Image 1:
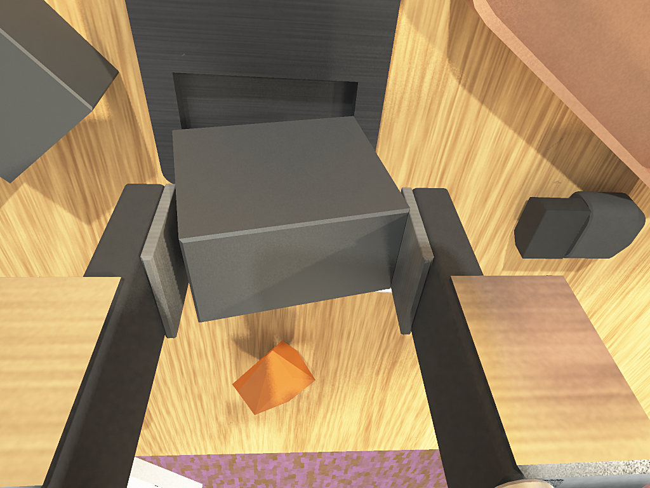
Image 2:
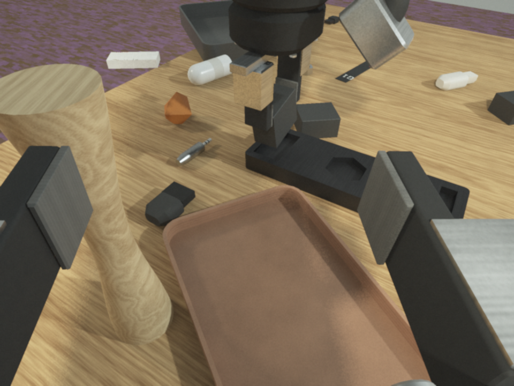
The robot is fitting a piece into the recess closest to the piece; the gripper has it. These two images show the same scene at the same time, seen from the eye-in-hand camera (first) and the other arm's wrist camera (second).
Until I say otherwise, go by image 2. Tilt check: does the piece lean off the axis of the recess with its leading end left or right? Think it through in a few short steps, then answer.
Leading end at [276, 130]
30 mm back along its center line: [273, 102]
If it were straight, that would be at [277, 98]
The difference has a component of 4.4 px left
At about 1.26 px/mm, that's 4.4 / 1.26 = 3.5 mm
Its rear end leans asin(3.5 / 30) = 7° that way, so its leading end points right
Answer: right
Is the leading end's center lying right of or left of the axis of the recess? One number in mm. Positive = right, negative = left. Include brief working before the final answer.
Leading end at [276, 130], recess at [277, 144]
Gap along the axis ≈ 13.8 mm
Pushed straight in, it lands at [275, 143]
Its miss has a component of 1.8 px left
Scale that way ≈ 1.13 px/mm
Offset = 1.8 / 1.13 = 1.6 mm
Answer: -1.6
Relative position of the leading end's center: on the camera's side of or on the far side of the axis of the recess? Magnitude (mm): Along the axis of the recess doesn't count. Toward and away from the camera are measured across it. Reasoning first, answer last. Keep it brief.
Image 2: leading end at [276, 130], recess at [277, 144]
Image 1: leading end at [268, 164], recess at [268, 127]
Let g be the gap along the axis, d the offset away from image 2's camera, and s the offset to the right in image 2
s ≈ -1.6 mm
In image 2 it looks 11.4 mm out along the axis: 0.82 g + 0.57 d = 11.4
In image 1 it looks 0.7 mm across the axis (right is positive): -0.84 d - 0.54 s = 0.7
Solving: g = 13.8 mm, d = 0.2 mm
Answer: far side, 0.2 mm
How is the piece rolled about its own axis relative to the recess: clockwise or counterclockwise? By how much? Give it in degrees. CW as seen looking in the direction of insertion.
counterclockwise, 1°
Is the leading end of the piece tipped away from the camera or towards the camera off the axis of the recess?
away
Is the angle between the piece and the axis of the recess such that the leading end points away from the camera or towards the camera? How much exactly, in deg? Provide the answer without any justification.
away, 10°
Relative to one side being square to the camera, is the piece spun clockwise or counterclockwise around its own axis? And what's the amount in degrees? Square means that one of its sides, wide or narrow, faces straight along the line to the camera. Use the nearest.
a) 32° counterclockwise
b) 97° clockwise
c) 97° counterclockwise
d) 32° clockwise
d
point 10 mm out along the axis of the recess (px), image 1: [266, 149]
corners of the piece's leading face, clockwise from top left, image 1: [175, 130], [350, 117], [342, 190], [190, 208]
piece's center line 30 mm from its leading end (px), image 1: [297, 258]
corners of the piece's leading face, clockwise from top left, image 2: [276, 114], [296, 120], [276, 148], [255, 141]
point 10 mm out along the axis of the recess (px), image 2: [277, 134]
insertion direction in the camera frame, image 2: [-0.01, 0.72, 0.69]
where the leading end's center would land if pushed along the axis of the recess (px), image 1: [270, 133]
